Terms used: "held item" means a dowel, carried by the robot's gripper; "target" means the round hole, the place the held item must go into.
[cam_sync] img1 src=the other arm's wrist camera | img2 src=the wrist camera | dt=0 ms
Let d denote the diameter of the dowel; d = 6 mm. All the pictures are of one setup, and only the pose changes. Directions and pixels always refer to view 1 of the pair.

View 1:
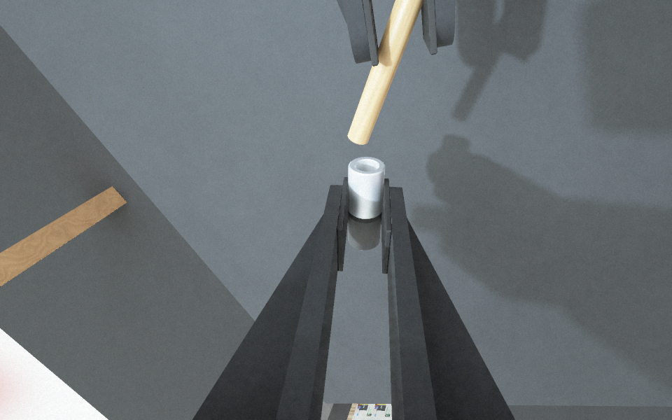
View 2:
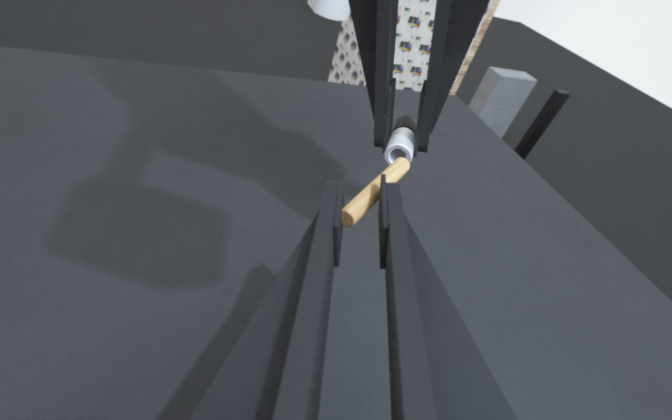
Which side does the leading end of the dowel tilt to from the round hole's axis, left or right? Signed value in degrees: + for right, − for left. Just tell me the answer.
-18

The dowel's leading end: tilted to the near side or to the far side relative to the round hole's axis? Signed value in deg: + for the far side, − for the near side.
1

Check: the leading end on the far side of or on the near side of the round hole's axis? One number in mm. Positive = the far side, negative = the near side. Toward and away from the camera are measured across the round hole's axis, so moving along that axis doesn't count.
-2
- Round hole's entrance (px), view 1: (366, 165)
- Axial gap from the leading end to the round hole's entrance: 9 mm

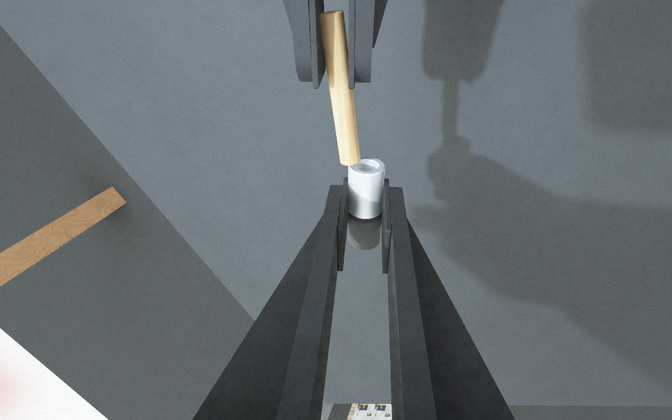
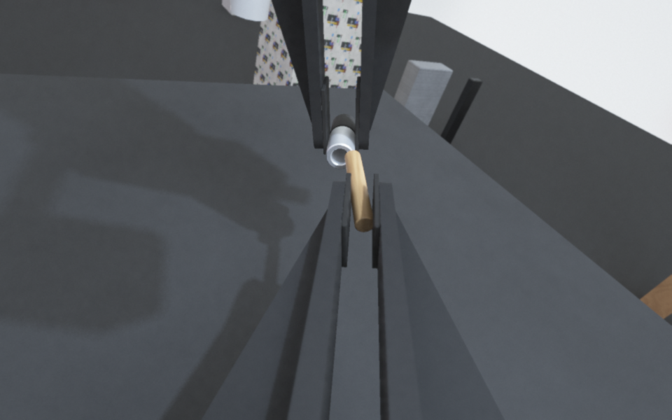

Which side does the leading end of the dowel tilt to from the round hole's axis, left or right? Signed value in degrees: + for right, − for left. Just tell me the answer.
7

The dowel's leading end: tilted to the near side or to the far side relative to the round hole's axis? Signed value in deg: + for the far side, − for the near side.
-3

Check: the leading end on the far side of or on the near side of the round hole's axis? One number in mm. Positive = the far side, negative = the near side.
-1
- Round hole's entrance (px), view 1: (366, 165)
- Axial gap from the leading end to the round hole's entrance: 2 mm

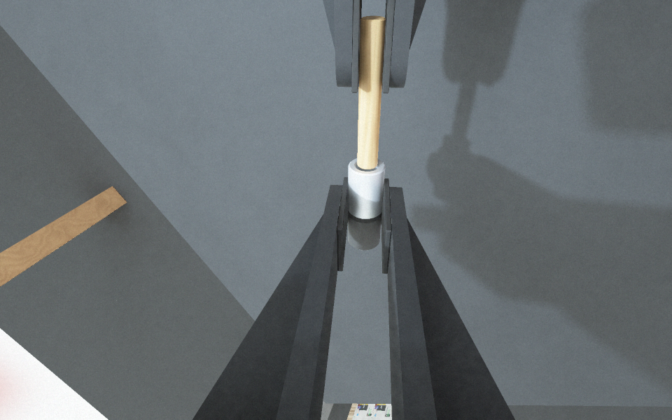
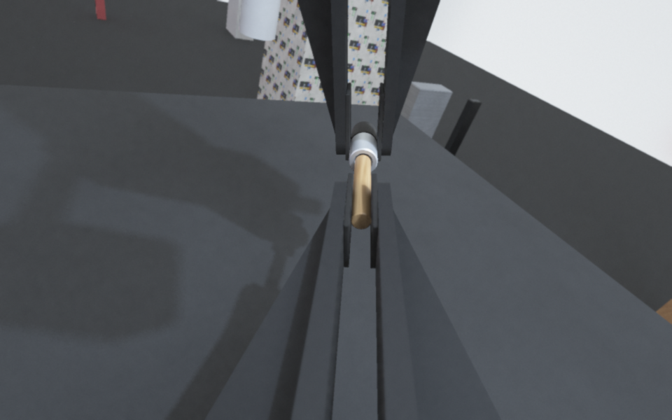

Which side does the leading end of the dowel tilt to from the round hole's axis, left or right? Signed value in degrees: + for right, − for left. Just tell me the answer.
0

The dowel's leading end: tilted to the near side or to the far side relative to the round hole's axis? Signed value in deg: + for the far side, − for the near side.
0

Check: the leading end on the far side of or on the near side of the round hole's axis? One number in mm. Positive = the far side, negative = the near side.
0
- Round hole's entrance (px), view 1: (366, 165)
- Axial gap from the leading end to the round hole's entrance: 0 mm

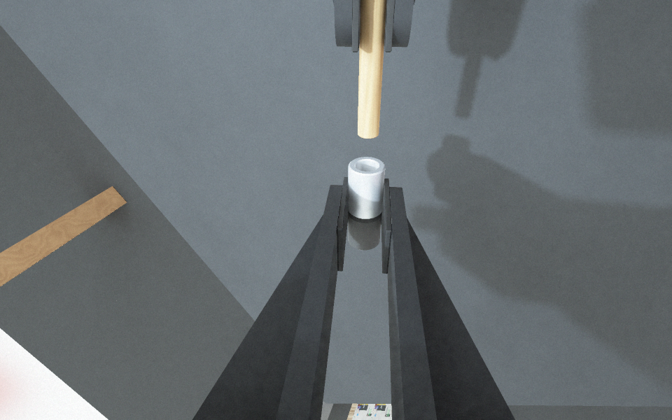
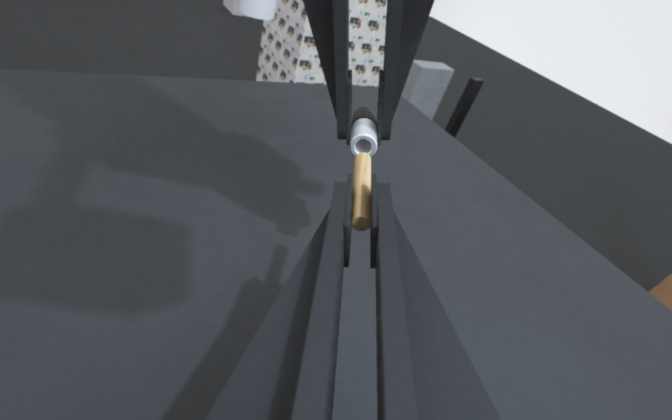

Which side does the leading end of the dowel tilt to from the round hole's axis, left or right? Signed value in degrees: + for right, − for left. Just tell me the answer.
0

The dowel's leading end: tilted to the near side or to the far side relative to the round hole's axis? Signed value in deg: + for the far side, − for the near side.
0

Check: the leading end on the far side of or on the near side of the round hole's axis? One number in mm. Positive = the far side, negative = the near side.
0
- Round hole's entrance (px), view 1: (366, 165)
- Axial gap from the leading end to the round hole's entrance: 10 mm
